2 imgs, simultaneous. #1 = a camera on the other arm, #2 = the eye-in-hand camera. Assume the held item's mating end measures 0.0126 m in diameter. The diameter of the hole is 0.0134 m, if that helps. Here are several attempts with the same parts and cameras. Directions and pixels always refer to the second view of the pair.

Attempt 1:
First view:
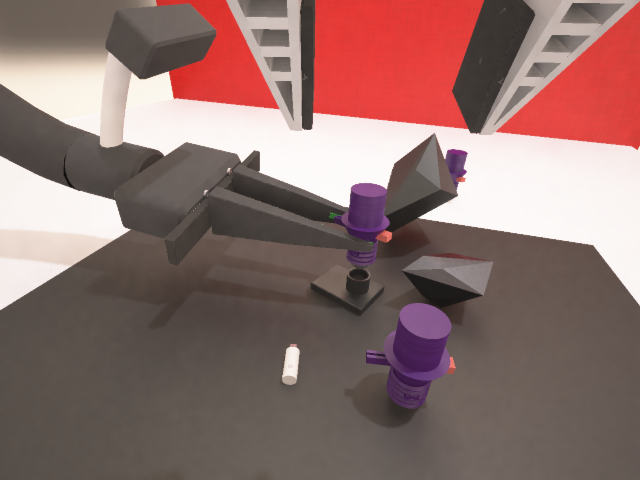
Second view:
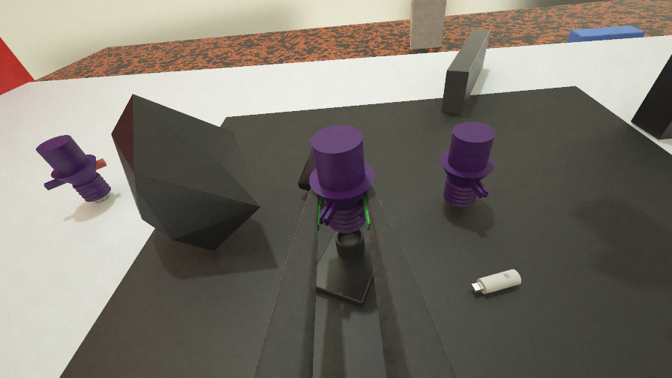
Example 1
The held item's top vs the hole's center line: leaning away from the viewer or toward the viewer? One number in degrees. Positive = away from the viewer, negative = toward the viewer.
0
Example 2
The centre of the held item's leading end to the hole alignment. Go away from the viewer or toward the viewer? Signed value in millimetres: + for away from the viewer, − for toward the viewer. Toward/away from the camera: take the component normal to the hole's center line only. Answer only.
0
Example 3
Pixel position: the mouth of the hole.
[349, 235]
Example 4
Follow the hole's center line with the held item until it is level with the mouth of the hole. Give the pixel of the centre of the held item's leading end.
[349, 235]

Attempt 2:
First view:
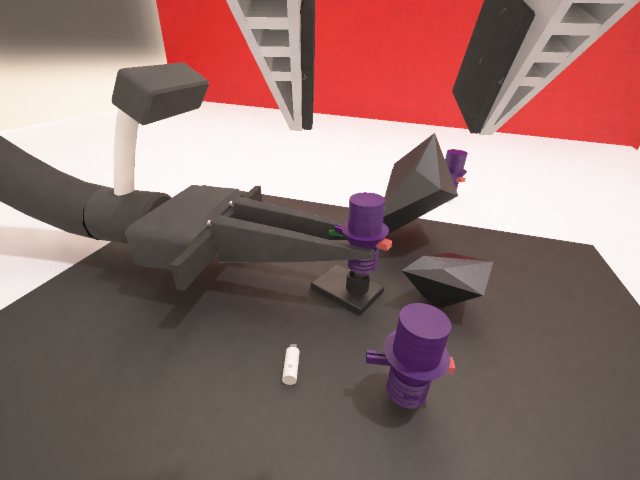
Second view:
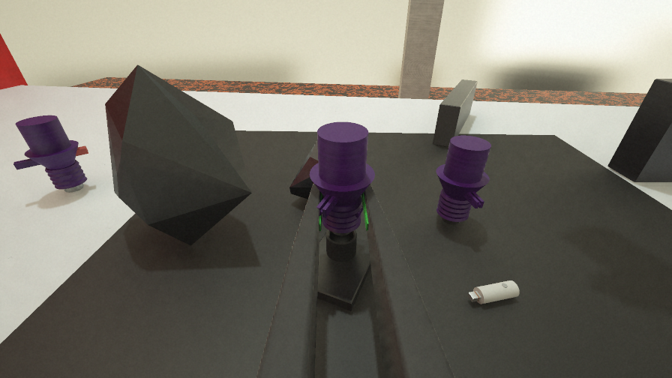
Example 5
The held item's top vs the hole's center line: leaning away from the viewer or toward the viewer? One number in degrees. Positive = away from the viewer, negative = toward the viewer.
-2
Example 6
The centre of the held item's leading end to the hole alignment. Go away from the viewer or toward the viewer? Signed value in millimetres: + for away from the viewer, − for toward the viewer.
-2
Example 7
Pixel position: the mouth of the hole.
[341, 233]
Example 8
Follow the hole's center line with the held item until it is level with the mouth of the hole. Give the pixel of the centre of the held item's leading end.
[341, 231]

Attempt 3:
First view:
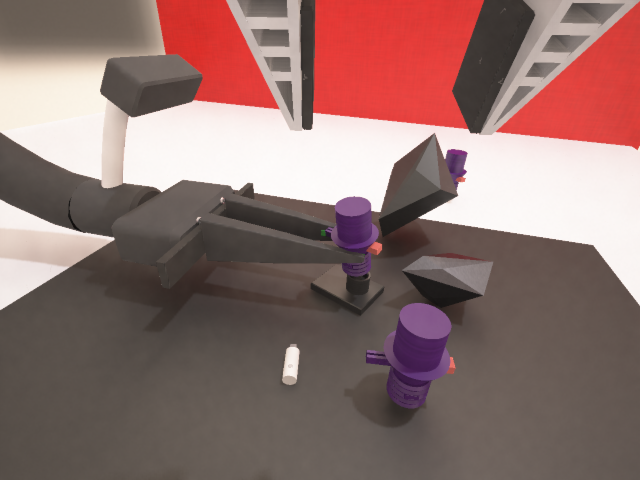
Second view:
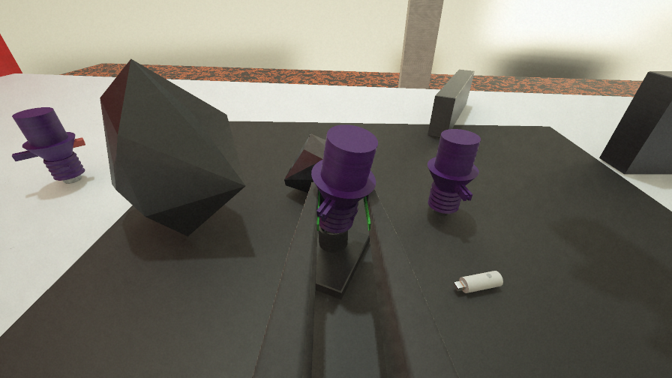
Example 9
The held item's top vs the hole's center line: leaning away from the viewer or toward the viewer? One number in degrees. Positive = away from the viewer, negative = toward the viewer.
-7
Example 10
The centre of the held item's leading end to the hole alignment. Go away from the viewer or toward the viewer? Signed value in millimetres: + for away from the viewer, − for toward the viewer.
2
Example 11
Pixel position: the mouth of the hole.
[333, 225]
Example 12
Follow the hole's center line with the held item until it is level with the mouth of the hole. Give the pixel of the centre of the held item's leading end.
[332, 227]

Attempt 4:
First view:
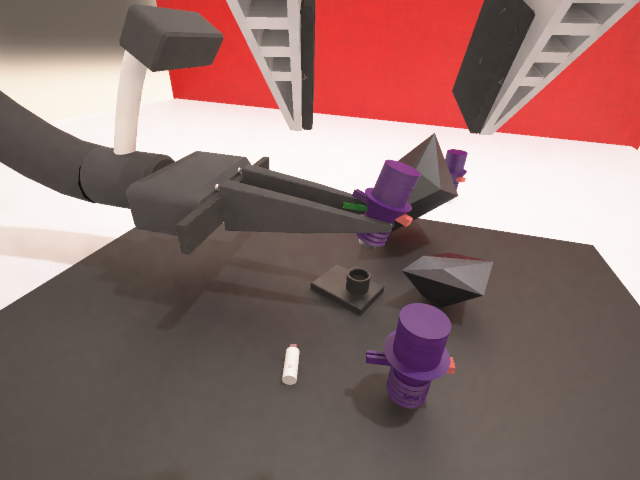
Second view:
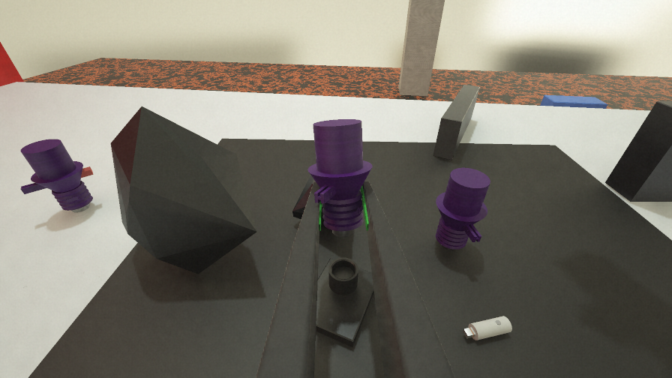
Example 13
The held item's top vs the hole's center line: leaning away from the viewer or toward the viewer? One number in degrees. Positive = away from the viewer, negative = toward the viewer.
15
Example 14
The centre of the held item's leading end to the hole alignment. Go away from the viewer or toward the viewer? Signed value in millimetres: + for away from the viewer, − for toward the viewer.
-3
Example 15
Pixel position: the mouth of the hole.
[343, 268]
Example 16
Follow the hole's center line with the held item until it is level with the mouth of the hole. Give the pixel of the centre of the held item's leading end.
[343, 264]

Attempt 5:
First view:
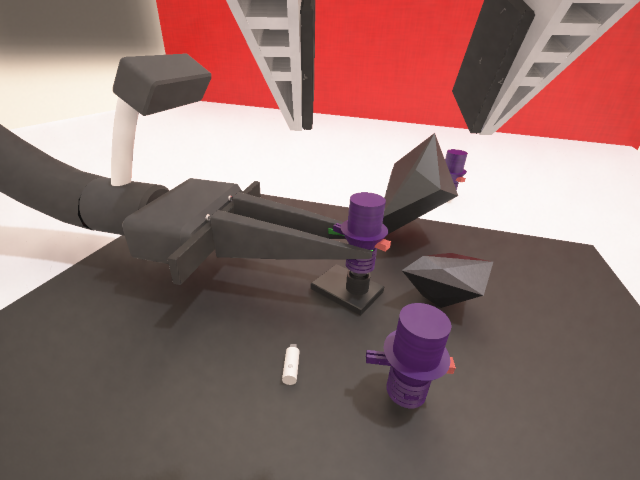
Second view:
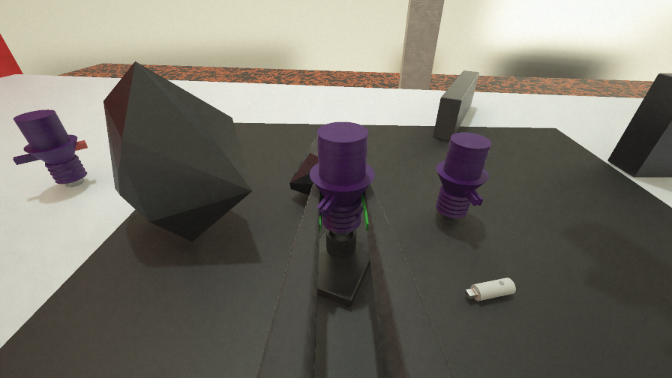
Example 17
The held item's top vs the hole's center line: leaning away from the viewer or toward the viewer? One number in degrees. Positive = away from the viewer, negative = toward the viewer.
0
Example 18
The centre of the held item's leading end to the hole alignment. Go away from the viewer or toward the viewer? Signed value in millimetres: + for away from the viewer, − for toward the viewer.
0
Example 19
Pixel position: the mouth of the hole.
[341, 231]
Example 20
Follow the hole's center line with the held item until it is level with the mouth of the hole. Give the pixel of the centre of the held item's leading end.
[341, 231]
